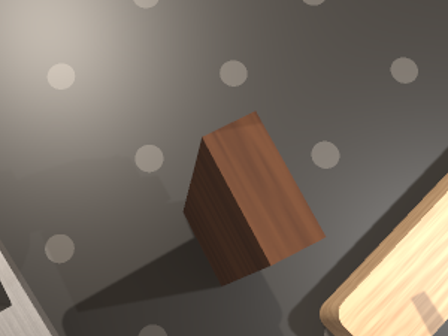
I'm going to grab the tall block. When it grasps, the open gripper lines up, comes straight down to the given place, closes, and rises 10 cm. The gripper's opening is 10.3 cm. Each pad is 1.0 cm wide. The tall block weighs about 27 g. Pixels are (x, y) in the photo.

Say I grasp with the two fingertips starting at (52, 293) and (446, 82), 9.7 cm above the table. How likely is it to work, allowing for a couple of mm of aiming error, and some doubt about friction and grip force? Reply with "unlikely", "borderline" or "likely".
borderline
